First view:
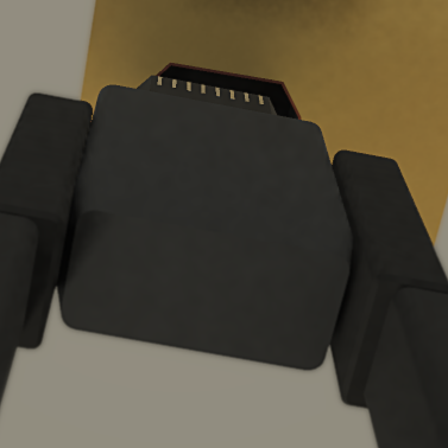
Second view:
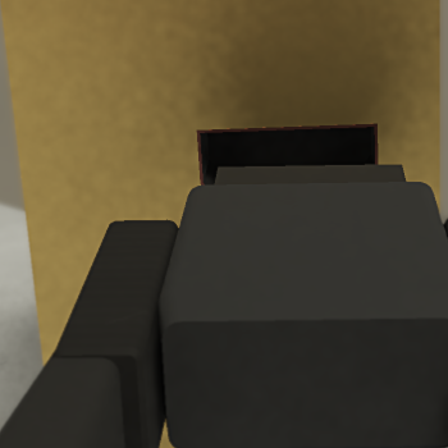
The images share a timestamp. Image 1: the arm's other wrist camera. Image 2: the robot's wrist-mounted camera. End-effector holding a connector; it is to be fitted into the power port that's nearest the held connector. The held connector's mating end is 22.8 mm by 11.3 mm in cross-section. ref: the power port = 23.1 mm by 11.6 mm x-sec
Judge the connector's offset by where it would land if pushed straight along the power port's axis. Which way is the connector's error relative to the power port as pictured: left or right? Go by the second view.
Right
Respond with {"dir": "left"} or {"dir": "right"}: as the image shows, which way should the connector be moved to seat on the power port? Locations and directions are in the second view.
{"dir": "left"}
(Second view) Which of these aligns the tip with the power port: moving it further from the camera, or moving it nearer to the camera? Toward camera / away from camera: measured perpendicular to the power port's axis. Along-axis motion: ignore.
Nearer
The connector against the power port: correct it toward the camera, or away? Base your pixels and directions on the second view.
toward the camera
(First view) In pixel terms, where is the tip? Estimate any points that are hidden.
(201,124)
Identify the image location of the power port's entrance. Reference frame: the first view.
(218,112)
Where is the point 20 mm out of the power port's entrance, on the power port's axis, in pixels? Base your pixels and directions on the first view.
(221,163)
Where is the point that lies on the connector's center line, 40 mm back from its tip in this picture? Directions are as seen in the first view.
(203,256)
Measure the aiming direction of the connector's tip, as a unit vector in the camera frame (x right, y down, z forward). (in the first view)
[0.01, -0.34, 0.94]
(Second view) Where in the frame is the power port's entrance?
(288,171)
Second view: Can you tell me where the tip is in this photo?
(310,208)
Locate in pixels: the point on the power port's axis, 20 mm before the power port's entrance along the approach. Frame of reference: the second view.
(286,223)
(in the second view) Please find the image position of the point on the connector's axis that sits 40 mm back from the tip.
(312,348)
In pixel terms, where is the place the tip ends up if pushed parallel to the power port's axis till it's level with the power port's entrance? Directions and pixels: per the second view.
(310,181)
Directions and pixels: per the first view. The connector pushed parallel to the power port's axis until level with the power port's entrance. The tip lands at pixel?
(201,99)
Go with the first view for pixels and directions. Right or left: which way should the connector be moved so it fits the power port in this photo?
right
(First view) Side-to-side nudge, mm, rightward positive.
2.4 mm
